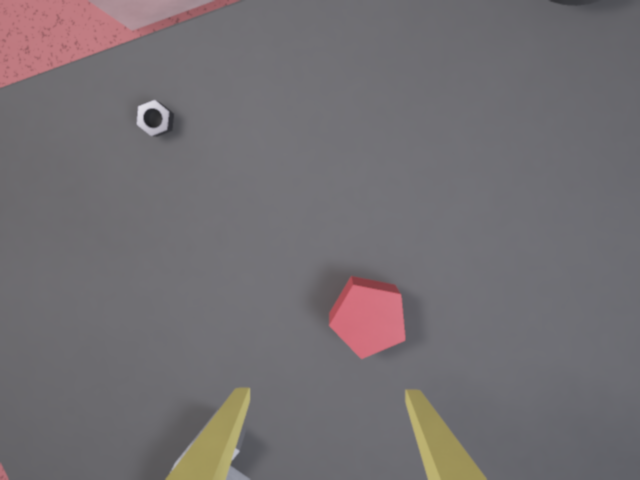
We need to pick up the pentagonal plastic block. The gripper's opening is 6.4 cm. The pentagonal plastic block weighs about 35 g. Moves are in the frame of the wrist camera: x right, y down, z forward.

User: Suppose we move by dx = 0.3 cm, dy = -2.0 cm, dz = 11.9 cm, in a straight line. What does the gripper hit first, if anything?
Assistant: The pentagonal plastic block

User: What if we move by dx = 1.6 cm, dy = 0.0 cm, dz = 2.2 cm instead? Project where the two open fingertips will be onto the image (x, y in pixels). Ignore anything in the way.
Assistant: (291, 376) and (430, 378)

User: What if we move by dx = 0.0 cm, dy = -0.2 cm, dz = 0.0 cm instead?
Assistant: (249, 388) and (405, 389)

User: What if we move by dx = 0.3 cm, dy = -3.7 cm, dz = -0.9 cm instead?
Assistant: (254, 305) and (418, 306)

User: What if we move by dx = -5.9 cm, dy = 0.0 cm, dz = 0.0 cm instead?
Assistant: (108, 393) and (262, 394)

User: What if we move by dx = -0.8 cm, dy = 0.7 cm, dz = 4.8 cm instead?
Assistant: (249, 374) and (372, 375)

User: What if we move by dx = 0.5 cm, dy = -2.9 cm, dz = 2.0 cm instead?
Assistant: (267, 314) and (407, 315)

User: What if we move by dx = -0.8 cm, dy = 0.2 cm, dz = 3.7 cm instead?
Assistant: (245, 371) and (373, 373)

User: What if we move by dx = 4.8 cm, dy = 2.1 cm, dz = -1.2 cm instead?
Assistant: (370, 459) and (538, 461)
